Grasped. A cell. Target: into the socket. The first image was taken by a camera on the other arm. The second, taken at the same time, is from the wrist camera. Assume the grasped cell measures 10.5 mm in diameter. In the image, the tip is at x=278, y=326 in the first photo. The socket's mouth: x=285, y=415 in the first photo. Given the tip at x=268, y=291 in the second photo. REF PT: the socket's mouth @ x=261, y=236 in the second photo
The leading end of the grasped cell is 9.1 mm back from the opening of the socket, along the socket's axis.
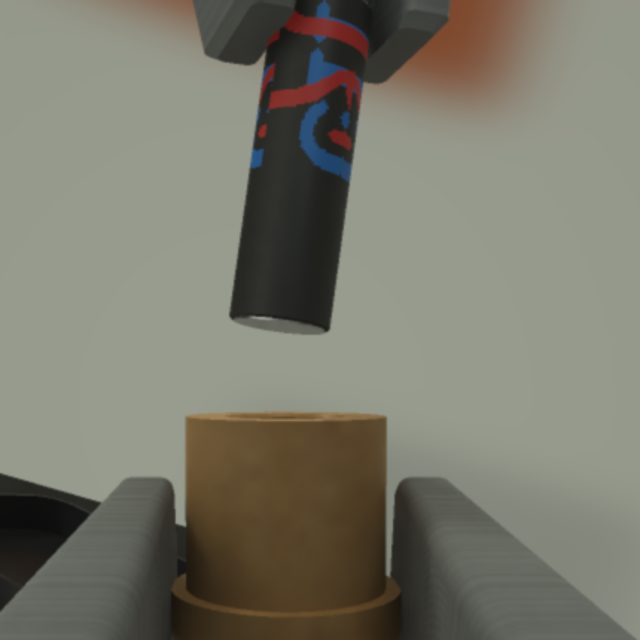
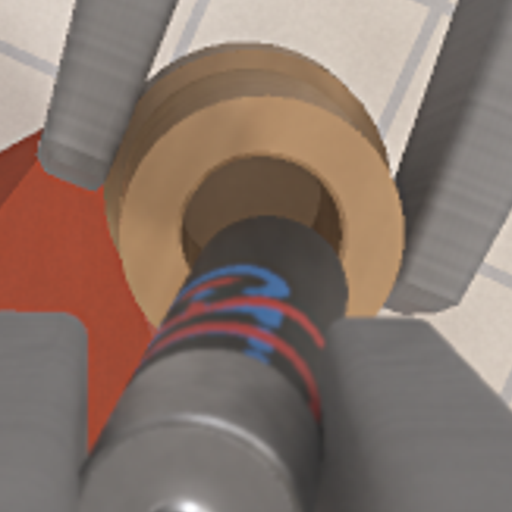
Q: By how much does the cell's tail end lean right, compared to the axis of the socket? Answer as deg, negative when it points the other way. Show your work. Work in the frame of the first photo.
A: Tip at x=278, y=326
30 mm back along its center line: x=318, y=42
If it were straight, that would be at x=279, y=32
The difference has a component of 39.3 px right
At about 9.71 px/mm, that's 39.3 / 9.71 = 4.0 mm
Its tail end leans asin(4.0 / 30) = 8° that way, so its tip points left
So: +8
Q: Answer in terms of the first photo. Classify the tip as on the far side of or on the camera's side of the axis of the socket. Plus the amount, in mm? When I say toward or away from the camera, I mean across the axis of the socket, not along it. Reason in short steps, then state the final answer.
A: The first photo: tip at x=278, y=326, socket at x=285, y=415
The second photo: tip at x=268, y=291, socket at x=261, y=236
Let g be the gap along the axis, d the offset away from the first photo's camera, and s the offset to the right in the first photo
s ≈ -0.7 mm
In the first photo it looks 9.2 mm out along the axis: 1.0 g + 0.05 d = 9.2
In the second photo it looks 3.7 mm out along the axis: 0.22 g + 0.73 d - 0.65 s = 3.7
Solving: g = 9.1 mm, d = 1.7 mm
So: 1.7 mm to the far side
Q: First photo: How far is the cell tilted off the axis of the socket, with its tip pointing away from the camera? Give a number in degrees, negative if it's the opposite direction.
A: -4
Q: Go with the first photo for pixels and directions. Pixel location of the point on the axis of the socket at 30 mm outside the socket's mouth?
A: x=285, y=117
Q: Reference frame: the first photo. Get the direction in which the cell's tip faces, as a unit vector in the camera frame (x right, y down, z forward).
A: [-0.14, 0.99, -0.03]
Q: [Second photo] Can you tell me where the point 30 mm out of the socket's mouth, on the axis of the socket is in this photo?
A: x=297, y=348
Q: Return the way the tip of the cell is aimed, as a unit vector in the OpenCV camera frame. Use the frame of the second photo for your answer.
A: [0.16, -0.17, 0.97]
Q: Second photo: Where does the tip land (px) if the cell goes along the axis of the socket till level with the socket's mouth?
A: x=260, y=261
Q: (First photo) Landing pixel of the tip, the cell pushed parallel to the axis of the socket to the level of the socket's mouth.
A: x=278, y=415
